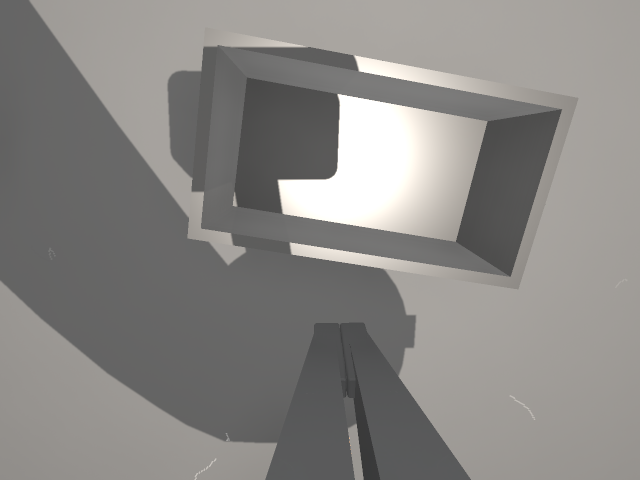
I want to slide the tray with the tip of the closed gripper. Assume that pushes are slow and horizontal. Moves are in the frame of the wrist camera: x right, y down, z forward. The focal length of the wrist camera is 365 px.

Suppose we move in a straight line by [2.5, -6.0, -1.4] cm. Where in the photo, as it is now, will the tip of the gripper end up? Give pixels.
[415, 167]

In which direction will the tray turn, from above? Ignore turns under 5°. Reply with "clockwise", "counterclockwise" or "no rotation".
counterclockwise

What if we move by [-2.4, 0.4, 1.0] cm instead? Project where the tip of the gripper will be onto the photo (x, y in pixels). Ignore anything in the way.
[280, 334]

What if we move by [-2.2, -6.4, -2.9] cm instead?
[272, 144]

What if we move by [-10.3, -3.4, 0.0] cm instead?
[69, 240]
